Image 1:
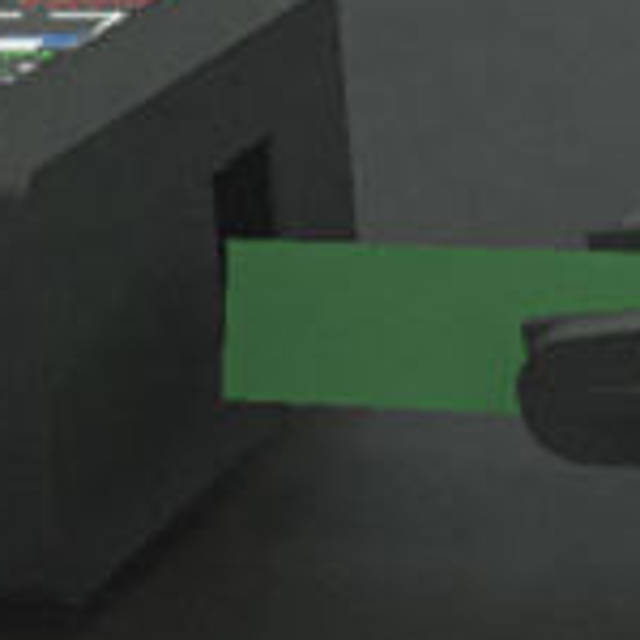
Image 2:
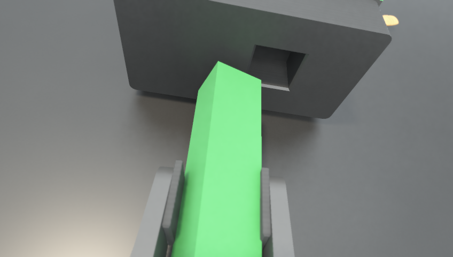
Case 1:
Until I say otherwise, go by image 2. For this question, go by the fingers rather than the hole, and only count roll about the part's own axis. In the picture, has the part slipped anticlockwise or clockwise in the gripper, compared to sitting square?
clockwise
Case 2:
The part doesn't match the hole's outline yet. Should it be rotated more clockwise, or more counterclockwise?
It should be rotated more counterclockwise.
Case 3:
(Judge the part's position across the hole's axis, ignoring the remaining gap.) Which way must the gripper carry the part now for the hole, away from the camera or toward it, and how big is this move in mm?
Toward the camera, 1.7 mm.
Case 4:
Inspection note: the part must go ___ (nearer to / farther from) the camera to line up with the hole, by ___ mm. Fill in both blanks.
Nearer to, 1.7 mm
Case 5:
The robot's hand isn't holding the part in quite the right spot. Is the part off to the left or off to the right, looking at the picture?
It's off to the left.
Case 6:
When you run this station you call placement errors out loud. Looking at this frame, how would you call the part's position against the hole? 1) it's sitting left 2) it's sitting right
1
